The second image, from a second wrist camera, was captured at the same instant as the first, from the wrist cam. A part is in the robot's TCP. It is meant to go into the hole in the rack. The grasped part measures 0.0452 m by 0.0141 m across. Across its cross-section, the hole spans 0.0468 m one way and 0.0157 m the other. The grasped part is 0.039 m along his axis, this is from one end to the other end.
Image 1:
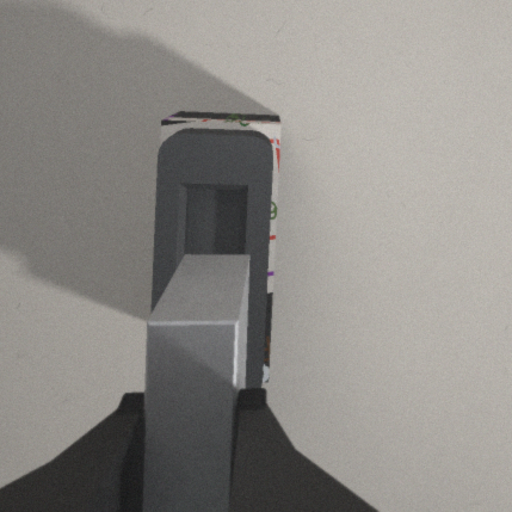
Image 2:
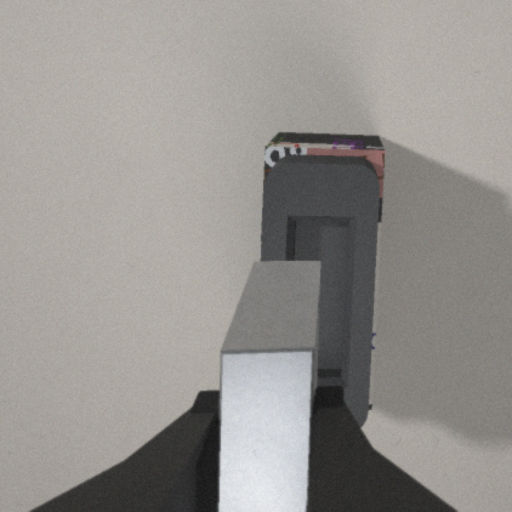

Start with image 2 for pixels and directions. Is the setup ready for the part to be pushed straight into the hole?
Not yet. Shift the part 6 mm to the right and 4 mm away from the viewer. Then push it straight in.
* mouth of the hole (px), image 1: (210, 270)
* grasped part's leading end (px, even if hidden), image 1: (214, 355)
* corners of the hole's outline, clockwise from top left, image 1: (186, 190), (241, 191), (233, 348), (179, 349)
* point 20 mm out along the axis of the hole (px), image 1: (202, 295)
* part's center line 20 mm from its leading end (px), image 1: (202, 402)
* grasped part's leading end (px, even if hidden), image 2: (285, 361)
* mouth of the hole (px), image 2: (318, 302)
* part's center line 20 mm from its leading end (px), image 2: (276, 417)
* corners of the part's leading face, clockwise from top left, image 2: (256, 262), (319, 261), (312, 456), (251, 460)
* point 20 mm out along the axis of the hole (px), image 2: (314, 332)
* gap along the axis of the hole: 44 mm
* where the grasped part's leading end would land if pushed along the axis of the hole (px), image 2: (300, 287)
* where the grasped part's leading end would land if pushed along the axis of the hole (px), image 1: (227, 285)

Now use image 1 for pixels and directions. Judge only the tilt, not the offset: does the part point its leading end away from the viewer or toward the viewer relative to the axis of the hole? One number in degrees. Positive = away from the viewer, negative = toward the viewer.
2

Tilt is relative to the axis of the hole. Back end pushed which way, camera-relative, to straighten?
Away from the camera.
